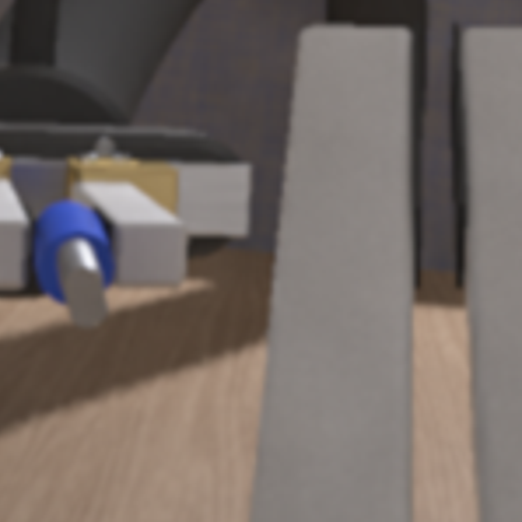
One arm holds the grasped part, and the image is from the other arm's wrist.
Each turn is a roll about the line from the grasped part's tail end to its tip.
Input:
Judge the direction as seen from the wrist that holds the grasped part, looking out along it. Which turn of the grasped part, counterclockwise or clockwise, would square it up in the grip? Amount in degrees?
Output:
15 degrees counterclockwise
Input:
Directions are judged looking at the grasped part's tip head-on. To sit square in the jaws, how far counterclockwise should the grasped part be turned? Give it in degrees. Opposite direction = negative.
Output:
-15
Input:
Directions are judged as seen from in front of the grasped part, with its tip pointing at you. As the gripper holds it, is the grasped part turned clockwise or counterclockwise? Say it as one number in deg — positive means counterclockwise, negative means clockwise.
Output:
+15
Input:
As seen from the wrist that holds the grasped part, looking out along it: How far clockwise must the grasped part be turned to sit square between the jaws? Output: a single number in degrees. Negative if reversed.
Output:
-15
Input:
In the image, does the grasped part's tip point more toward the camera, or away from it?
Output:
toward
